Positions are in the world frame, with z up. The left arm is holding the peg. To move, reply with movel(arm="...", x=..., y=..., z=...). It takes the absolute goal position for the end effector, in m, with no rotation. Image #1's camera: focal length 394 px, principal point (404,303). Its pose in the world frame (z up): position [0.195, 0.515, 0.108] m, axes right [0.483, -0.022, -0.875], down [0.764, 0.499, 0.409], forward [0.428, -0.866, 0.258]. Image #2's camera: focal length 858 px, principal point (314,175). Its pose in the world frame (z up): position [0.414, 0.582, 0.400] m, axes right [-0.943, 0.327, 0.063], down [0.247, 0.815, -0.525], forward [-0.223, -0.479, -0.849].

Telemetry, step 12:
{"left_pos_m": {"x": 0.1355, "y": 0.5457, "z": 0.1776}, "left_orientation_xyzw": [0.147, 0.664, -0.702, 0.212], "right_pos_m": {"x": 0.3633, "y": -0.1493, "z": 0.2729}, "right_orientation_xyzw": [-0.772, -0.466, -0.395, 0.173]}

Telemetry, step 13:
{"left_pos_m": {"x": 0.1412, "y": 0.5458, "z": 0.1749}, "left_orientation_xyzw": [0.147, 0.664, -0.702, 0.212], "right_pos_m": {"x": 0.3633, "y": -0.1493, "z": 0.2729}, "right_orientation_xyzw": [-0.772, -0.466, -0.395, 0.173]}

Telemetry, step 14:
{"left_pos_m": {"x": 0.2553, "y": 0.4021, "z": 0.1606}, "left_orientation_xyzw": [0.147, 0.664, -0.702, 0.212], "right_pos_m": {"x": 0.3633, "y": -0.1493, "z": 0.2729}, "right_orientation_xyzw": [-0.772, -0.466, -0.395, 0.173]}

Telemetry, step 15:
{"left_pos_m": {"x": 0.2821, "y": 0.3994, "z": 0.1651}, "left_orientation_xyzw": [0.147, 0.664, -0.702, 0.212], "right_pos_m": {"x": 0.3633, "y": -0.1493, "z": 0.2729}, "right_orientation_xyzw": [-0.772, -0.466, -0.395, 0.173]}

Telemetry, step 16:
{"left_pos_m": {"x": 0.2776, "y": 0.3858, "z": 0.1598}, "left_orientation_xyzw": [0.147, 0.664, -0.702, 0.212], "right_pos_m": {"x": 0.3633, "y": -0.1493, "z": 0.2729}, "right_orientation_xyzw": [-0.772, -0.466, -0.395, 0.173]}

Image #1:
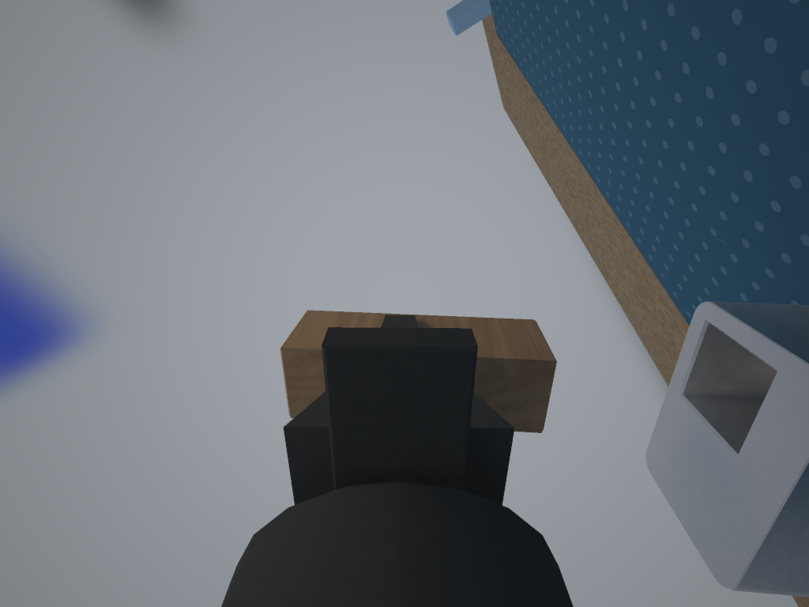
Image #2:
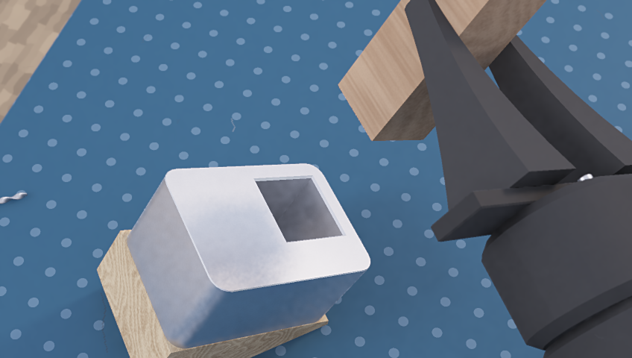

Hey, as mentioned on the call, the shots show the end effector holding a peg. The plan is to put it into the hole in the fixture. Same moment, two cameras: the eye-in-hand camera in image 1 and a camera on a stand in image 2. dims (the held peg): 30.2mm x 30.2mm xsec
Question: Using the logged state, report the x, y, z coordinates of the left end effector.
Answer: {"x": 0.2776, "y": 0.3858, "z": 0.1598}
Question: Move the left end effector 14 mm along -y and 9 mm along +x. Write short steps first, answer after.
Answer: Now at {"x": 0.2776, "y": 0.3858, "z": 0.1598}
Move by {"x": 0.0090, "y": -0.0140, "z": 0.0000}
x: 0.2776 + 0.0090 = 0.2866
y: 0.3858 - 0.0140 = 0.3718
z: 0.1598 + 0.0000 = 0.1598
=> movel(arm="left", x=0.2866, y=0.3718, z=0.1598)
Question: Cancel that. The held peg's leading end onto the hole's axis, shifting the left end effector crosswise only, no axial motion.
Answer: movel(arm="left", x=0.2787, y=0.3850, z=0.1604)
